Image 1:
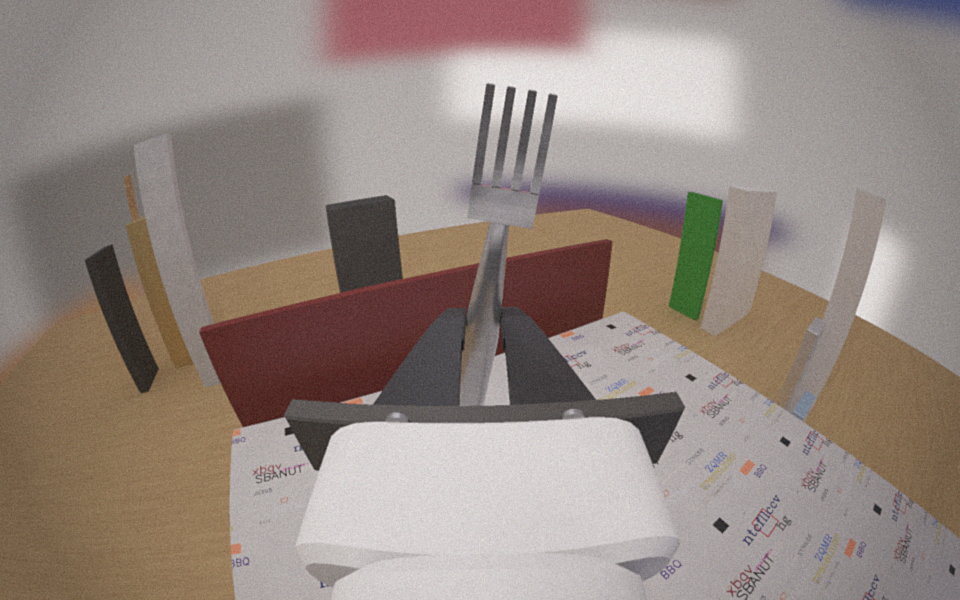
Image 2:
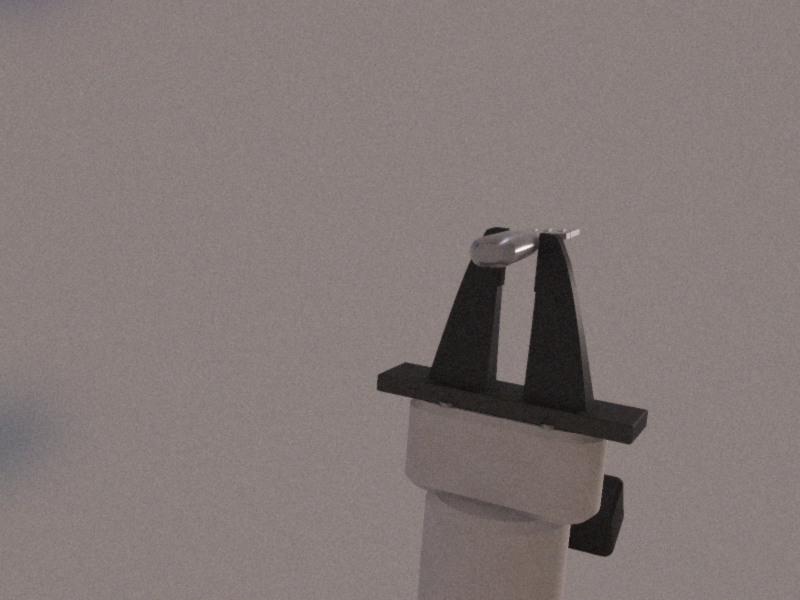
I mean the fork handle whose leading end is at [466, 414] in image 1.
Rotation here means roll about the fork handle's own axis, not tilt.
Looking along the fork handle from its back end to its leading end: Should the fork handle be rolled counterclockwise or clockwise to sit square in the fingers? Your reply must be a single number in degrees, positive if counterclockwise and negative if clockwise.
6.1
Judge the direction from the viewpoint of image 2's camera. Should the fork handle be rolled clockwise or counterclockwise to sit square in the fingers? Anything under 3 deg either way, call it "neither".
Clockwise
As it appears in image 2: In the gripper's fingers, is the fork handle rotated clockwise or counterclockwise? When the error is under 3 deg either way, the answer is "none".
Counterclockwise
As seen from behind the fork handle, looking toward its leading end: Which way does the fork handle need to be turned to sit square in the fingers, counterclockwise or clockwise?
Counterclockwise
